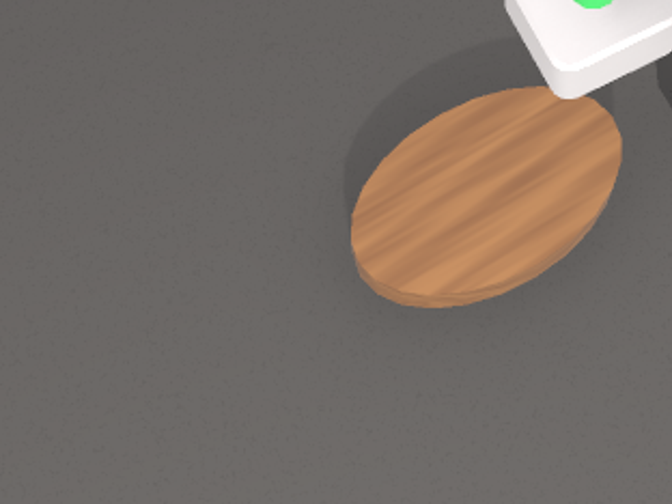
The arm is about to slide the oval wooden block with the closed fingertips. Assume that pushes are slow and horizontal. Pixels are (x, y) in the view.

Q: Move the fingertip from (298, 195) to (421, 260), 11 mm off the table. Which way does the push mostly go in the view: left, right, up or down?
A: right

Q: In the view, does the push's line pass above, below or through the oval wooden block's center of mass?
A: Below it

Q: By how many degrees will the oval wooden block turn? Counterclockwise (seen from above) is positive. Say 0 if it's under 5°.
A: 28
